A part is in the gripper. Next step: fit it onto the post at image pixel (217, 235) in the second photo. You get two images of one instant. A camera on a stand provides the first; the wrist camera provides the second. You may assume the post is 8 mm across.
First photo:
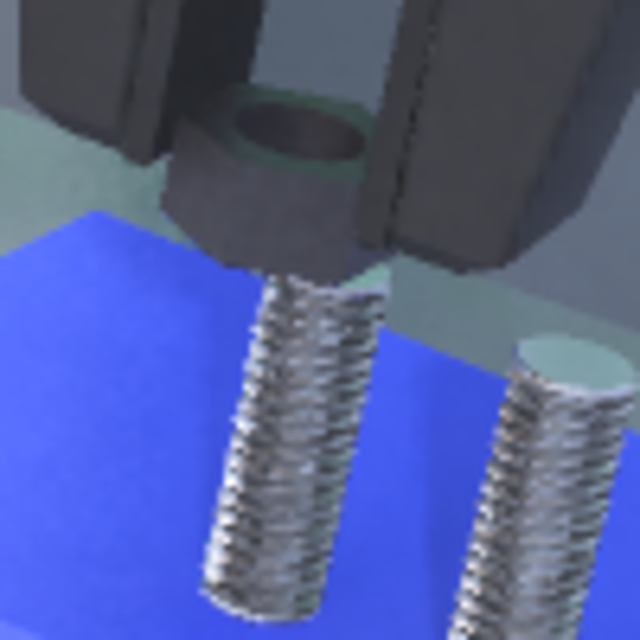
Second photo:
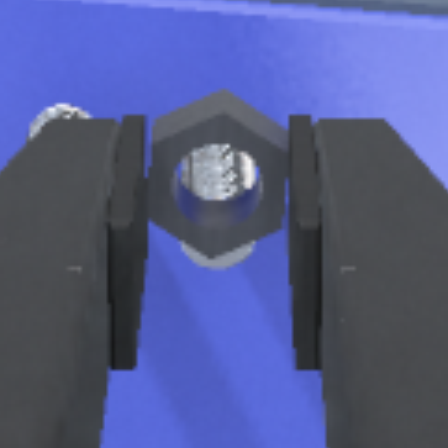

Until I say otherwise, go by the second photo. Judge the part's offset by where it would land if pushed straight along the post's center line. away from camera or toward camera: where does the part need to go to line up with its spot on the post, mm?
away from camera, 10 mm

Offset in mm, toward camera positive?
10 mm

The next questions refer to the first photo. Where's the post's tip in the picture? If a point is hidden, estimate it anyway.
(331, 262)

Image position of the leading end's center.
(278, 235)

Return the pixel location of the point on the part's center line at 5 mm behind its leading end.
(294, 159)

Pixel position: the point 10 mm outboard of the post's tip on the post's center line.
(363, 115)

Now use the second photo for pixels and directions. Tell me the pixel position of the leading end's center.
(217, 159)

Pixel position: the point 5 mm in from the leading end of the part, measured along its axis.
(217, 179)

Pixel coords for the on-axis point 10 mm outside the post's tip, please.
(216, 277)

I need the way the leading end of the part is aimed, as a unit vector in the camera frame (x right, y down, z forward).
[0.00, -0.34, 0.94]

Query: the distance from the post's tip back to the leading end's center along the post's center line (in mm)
5 mm

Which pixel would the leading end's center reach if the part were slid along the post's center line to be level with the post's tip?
(218, 141)

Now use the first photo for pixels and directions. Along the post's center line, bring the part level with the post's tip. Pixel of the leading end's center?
(263, 310)

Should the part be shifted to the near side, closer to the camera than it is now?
No
